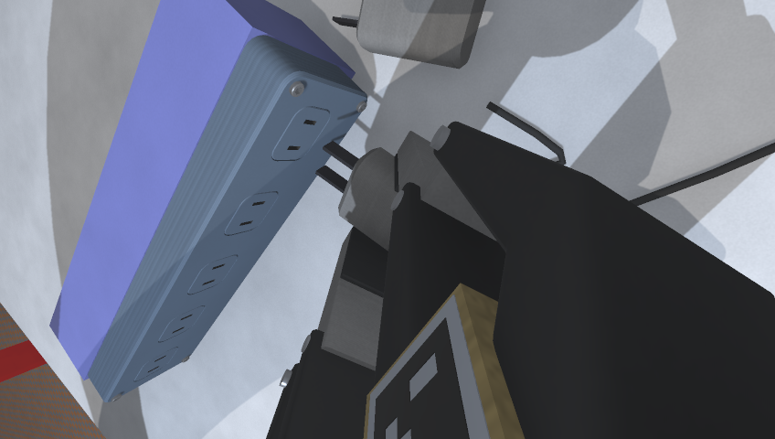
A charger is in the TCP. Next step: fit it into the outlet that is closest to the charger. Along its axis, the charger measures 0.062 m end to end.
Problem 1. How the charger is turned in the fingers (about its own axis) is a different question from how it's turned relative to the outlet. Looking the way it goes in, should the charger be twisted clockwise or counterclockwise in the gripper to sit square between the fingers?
It should be twisted clockwise in the gripper.
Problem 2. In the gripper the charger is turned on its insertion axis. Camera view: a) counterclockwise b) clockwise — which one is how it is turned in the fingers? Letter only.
a
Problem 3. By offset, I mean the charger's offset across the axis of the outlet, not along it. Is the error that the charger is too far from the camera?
Yes
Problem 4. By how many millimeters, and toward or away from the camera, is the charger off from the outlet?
6 mm away from the camera.
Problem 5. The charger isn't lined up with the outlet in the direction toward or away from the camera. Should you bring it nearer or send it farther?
Nearer
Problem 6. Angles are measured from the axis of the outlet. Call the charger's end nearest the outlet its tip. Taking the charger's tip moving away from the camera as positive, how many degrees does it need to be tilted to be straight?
4°
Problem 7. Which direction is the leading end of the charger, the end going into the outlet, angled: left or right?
left
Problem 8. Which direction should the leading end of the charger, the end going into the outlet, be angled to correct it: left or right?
right
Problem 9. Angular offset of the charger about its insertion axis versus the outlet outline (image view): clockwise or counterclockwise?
counterclockwise
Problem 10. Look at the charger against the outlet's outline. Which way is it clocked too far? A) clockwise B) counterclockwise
B
